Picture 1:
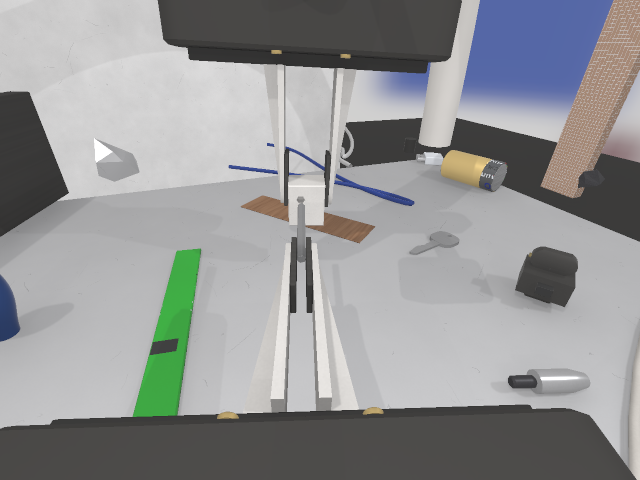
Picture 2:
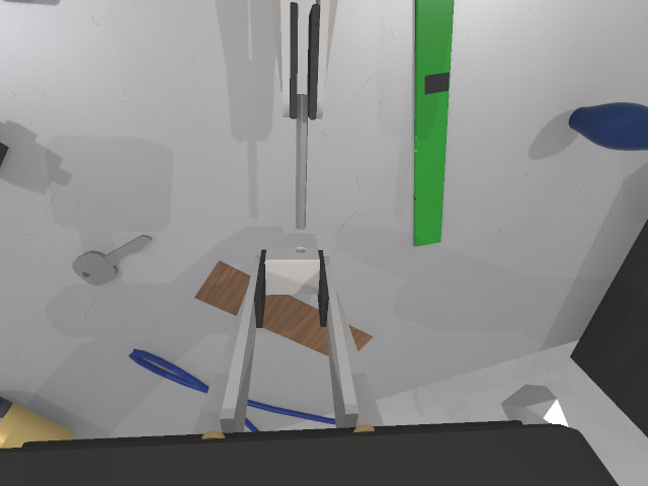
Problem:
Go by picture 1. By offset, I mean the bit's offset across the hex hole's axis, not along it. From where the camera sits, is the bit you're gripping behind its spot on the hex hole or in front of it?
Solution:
In front
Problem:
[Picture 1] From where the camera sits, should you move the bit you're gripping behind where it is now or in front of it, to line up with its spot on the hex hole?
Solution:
Behind
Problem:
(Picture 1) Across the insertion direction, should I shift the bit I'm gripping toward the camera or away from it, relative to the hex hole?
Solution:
I should shift it away from the camera.
